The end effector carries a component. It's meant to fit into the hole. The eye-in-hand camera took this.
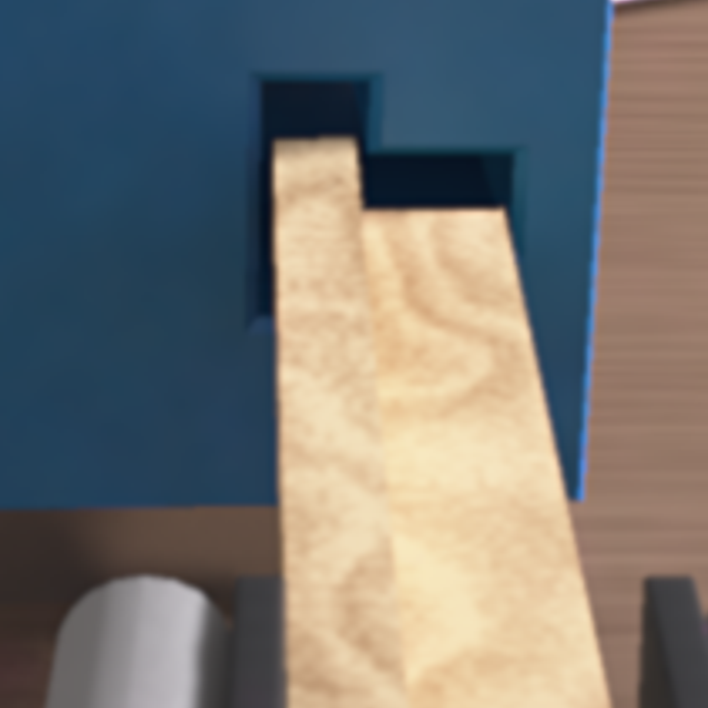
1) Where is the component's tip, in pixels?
(388,243)
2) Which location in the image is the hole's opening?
(387,204)
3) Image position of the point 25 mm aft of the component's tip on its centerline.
(410,429)
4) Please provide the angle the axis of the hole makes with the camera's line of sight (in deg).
23.0°
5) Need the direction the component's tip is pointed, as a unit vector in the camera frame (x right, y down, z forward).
[-0.03, -0.35, 0.93]
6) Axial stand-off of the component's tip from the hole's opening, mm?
2 mm
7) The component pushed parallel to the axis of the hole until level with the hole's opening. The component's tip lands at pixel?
(385,232)
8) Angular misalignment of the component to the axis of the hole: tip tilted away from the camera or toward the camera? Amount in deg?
toward, 1.3°
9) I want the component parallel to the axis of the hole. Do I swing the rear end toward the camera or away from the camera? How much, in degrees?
toward, 1.3°
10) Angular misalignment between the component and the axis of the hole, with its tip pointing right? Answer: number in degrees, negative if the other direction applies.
2.8
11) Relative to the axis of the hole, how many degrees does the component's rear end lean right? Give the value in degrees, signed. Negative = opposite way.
-2.8
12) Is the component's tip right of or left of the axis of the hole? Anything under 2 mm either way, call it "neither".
neither
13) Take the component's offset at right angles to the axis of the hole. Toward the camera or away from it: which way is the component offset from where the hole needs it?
Away
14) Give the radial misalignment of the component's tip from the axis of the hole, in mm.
2 mm
